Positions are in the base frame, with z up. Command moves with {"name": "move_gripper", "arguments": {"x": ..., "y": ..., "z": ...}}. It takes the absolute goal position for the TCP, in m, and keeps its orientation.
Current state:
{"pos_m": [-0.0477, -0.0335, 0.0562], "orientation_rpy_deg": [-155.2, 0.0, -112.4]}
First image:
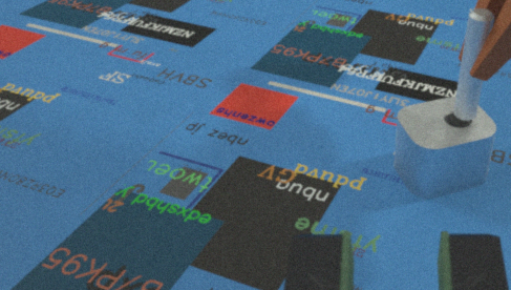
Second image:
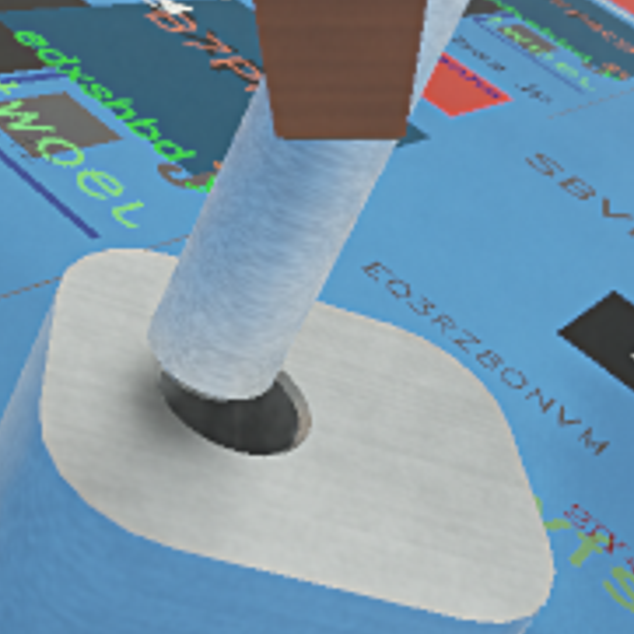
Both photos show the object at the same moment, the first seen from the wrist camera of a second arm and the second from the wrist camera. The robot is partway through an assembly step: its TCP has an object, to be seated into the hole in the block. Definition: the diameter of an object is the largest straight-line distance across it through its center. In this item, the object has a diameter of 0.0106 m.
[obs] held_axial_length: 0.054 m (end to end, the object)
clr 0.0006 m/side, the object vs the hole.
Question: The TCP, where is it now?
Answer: [-0.0477, -0.0335, 0.0562]
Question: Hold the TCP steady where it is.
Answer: {"name": "move_gripper", "arguments": {"x": -0.0477, "y": -0.0335, "z": 0.0562}}
